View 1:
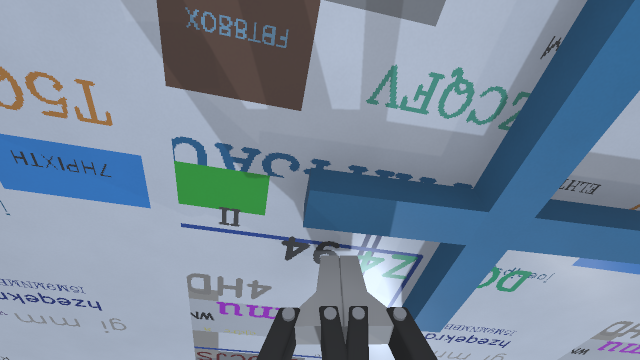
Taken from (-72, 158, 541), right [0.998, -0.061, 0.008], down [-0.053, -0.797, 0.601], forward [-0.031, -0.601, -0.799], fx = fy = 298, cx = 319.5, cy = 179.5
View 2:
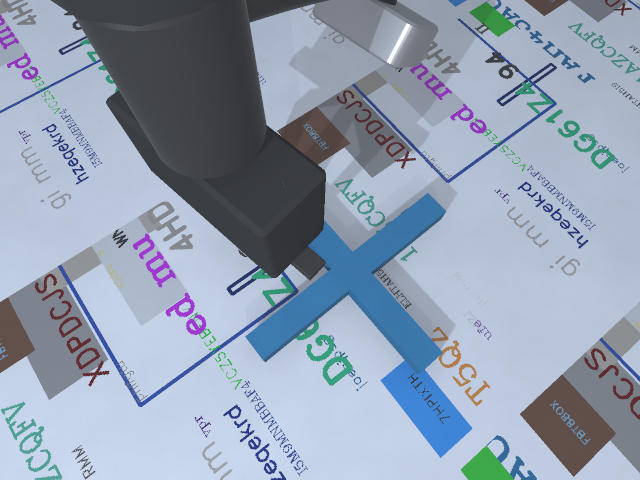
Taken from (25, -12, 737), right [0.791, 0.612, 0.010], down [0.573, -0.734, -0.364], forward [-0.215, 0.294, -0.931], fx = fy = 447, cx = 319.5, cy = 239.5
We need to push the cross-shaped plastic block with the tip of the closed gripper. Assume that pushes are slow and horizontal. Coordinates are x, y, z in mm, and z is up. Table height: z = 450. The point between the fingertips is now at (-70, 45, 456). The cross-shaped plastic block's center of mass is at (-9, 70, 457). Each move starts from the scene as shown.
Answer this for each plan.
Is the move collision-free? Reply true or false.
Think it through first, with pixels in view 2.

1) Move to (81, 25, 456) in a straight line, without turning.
Path of the gripper's tip: (253, 249) to (428, 423)
Height above the table: 6 mm to 6 mm
After 31 mm, a finger hits the cross-shaped plastic block at (293, 298).
Answer: false

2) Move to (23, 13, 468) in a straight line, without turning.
Path of the gripper's tip: (253, 249) to (338, 374)
Height above the table: 6 mm to 18 mm
After 34 mm, a finger hits the cross-shaped plastic block at (284, 305).
Answer: false

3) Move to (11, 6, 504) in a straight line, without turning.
Path of the gripper's tip: (253, 249) to (314, 366)
Height above the table: 6 mm to 54 mm
Nothing is in the way.
Answer: true

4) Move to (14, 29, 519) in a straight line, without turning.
Path of the gripper's tip: (253, 249) to (347, 329)
Height above the table: 6 mm to 69 mm
Nothing is in the way.
Answer: true

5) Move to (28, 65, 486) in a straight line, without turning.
Path of the gripper's tip: (253, 249) to (400, 303)
Height above the table: 6 mm to 36 mm
Nothing is in the way.
Answer: true
